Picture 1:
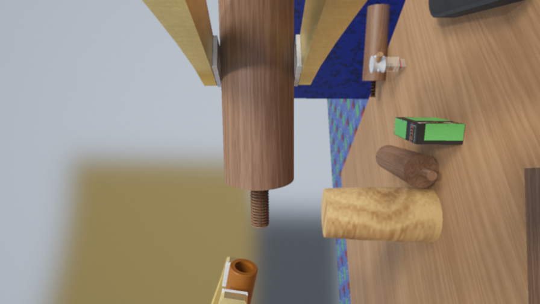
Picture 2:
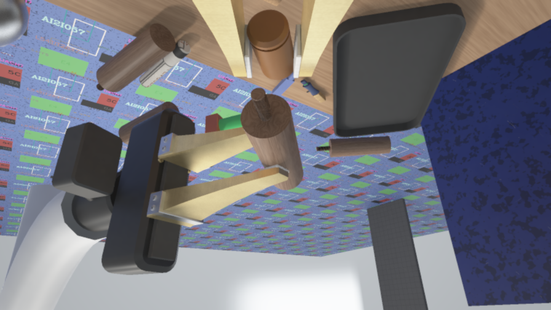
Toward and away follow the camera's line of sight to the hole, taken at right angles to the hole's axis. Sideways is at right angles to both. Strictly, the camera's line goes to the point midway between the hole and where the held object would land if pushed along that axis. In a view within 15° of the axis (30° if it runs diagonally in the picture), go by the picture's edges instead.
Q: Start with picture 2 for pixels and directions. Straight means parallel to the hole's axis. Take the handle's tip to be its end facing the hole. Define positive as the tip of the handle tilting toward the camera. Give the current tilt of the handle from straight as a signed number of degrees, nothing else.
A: -11.1
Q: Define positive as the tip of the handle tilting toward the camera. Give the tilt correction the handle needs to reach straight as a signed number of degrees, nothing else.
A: 11.1
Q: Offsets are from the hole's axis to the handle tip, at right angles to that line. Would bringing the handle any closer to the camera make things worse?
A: No
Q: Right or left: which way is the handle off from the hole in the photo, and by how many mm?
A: Left, 13.4 mm
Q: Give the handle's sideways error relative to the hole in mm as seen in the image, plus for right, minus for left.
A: -13.4 mm
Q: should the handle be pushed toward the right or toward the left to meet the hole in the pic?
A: toward the right
